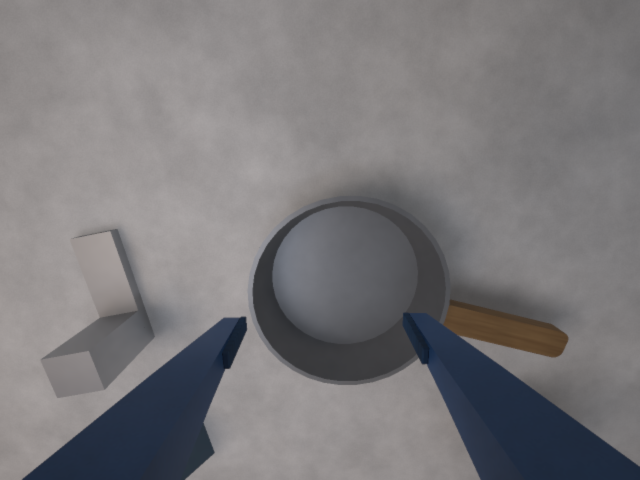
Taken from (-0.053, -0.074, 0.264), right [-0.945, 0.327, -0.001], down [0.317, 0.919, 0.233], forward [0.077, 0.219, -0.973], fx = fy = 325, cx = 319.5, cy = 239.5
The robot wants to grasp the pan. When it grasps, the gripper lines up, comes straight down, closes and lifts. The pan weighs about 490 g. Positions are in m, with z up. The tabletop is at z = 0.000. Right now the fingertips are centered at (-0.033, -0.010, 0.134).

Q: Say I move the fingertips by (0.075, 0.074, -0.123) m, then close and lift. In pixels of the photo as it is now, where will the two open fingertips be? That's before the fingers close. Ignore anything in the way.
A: (230, 353) and (307, 352)

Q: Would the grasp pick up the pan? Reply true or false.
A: false
